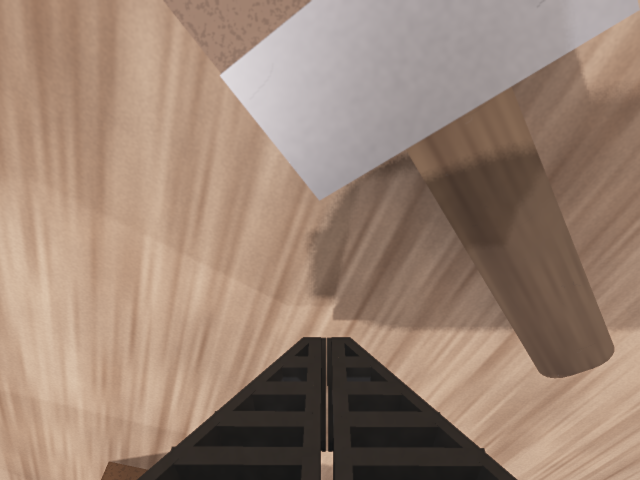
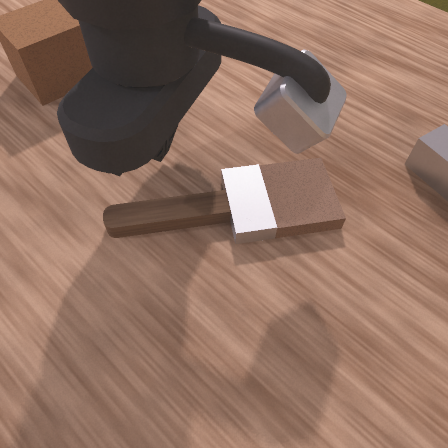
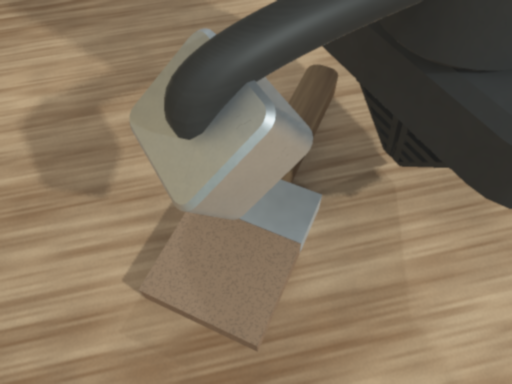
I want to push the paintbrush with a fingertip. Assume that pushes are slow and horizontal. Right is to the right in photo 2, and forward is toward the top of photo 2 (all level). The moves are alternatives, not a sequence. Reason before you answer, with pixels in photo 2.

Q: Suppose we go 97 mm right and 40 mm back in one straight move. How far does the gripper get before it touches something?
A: Path of the gripper's tip: (162, 155) to (303, 201)
Height above the table: 7 mm to 7 mm
After 43 mm, a finger hits the paintbrush at (221, 170).
Answer: About 43 mm

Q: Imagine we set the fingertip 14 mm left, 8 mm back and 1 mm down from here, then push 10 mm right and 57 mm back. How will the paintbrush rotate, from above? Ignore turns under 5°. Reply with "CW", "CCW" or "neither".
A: Center of mass: (242, 203)
Path: (141, 164) to (147, 232)
Looking along the push, its line passes 64 mm right of the center of mass.
Pushing on the right turns it counterclockwise.
Answer: CCW

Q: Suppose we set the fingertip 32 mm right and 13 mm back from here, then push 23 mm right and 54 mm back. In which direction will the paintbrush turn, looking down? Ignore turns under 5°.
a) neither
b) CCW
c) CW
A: Center of mass: (242, 203)
Path: (206, 169) to (240, 234)
Looking along the push, its line passes 11 mm right of the center of mass.
Pushing on the right turns it counterclockwise.
Answer: b

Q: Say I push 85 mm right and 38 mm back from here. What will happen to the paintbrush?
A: Center of mass: (242, 203)
Path: (162, 155) to (285, 198)
Looking along the push, its line passes 15 mm left of the center of mass.
Pushing on the left turns it clockwise.
Answer: It slides, and turns clockwise by about 25° (seen from above).

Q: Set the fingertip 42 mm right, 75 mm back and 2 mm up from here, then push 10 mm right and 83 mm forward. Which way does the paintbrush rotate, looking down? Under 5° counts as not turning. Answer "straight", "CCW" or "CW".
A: Center of mass: (242, 203)
Path: (220, 244) to (234, 146)
Looking along the push, its line passes 10 mm left of the center of mass.
Pushing on the left turns it clockwise.
Answer: CW

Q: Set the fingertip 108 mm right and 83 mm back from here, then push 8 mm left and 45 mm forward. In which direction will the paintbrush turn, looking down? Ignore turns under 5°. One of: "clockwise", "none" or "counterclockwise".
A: Center of mass: (242, 203)
Path: (328, 257) to (306, 198)
Looking along the push, its line passes 43 mm right of the center of mass.
Pushing on the right turns it counterclockwise.
Answer: counterclockwise

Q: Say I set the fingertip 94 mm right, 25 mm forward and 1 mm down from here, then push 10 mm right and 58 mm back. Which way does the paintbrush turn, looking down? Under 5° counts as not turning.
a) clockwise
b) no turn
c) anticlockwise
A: Center of mass: (242, 203)
Path: (289, 133) to (312, 193)
Looking along the push, its line passes 48 mm left of the center of mass.
Pushing on the left turns it clockwise.
Answer: a

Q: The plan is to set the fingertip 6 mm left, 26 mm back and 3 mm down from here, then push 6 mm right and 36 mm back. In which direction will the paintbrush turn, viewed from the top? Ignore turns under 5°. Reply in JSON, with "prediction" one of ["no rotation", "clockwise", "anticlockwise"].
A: Center of mass: (242, 203)
Path: (151, 186) to (155, 230)
Looking along the push, its line passes 59 mm right of the center of mass.
Pushing on the right turns it counterclockwise.
Answer: {"prediction": "anticlockwise"}
